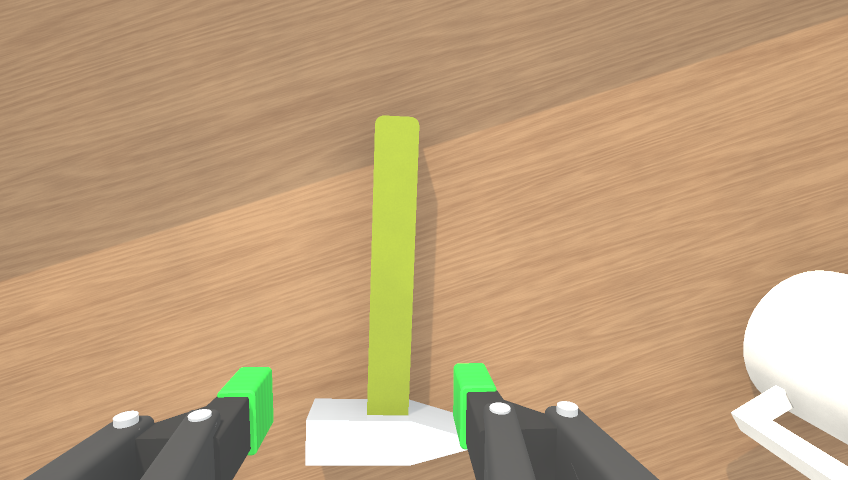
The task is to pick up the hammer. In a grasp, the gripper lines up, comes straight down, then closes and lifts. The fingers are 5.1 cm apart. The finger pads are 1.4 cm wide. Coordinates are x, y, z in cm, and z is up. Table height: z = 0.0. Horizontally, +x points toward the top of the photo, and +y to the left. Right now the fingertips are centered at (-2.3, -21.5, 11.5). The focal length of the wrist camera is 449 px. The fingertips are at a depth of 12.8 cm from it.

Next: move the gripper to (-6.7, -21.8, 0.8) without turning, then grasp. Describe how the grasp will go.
It's held firmly, and lifts cleanly.

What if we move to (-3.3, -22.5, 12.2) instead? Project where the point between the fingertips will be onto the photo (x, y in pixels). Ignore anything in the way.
(400, 439)

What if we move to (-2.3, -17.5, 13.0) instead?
(198, 423)

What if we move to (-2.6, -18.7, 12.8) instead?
(252, 430)

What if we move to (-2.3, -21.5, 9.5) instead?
(368, 366)
